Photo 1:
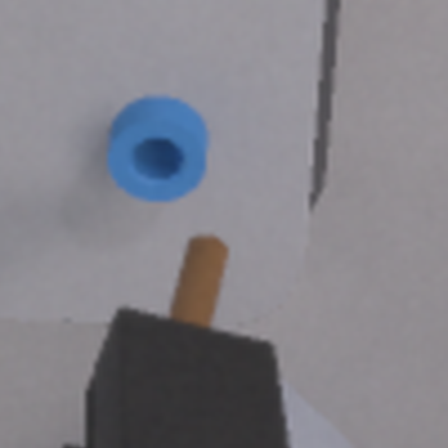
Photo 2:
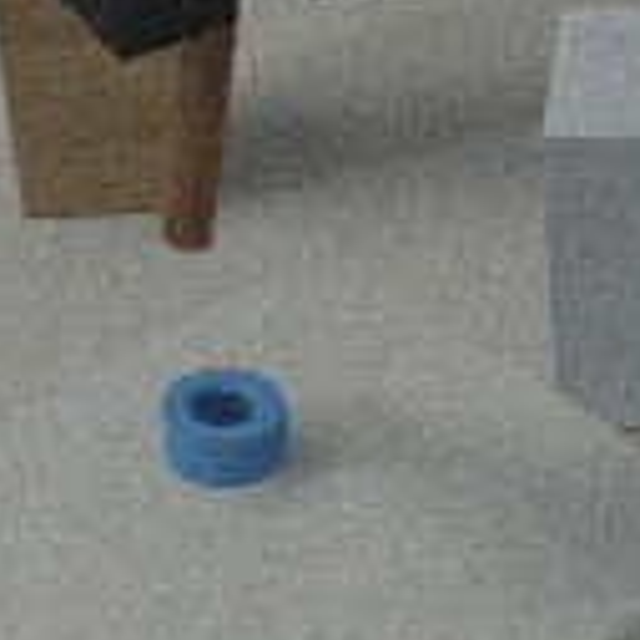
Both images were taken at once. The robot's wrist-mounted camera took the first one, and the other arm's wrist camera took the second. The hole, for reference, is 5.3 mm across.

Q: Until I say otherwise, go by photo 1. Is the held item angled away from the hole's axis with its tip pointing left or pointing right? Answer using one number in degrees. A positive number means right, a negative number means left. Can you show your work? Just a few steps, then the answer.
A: Tip at (207, 250)
10 mm back along its center line: (190, 319)
If it were straight, that would be at (204, 316)
The difference has a component of 14.0 px left
At about 10.72 px/mm, that's 14.0 / 10.72 = 1.3 mm
Its tail end leans asin(1.3 / 10) = 7° that way, so its tip points right
Answer: +7
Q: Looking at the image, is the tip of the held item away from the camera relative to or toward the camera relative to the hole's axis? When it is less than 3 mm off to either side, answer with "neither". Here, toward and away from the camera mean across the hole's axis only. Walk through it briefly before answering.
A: Photo 1: tip at (207, 250), hole at (156, 162)
Photo 2: tip at (187, 235), hole at (223, 403)
Let g be the gap along the axis, d the offset away from photo 1's camera, and s the offset to the right in photo 1
s ≈ 5.6 mm
In photo 1 it looks 8.2 mm out along the axis: 0.57 g + 0.82 d - 0.02 s = 8.2
In photo 2 it looks 13.2 mm out along the axis: 0.82 g + 0.37 d + 0.45 s = 13.2
Solving: g = 12.3 mm, d = 1.6 mm
Answer: neither
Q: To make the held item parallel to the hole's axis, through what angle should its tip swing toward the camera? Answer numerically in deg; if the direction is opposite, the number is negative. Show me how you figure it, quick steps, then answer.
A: Tip at (207, 250)
10 mm back along its center line: (190, 319)
If it were straight, that would be at (204, 316)
The difference has a component of 4.5 px away from the camera
At about 8.25 px/mm, that's 4.5 / 8.25 = 0.5 mm
Its tail end leans asin(0.5 / 10) = 3° that way, so its tip points toward the camera
Answer: -3
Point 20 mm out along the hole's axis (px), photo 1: (146, 283)
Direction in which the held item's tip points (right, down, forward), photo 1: [0.23, -0.58, 0.78]
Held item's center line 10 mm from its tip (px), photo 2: (198, 130)
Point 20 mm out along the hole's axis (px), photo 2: (216, 189)
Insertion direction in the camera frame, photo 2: [-0.02, 0.69, 0.73]
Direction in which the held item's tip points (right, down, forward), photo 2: [-0.14, 0.64, 0.76]
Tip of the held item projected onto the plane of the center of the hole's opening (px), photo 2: (192, 366)
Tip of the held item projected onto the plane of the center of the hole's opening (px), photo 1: (210, 177)
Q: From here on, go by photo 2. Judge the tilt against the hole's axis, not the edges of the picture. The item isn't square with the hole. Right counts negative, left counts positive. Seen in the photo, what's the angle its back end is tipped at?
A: -7°
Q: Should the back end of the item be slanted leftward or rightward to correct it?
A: It should be slanted leftward.
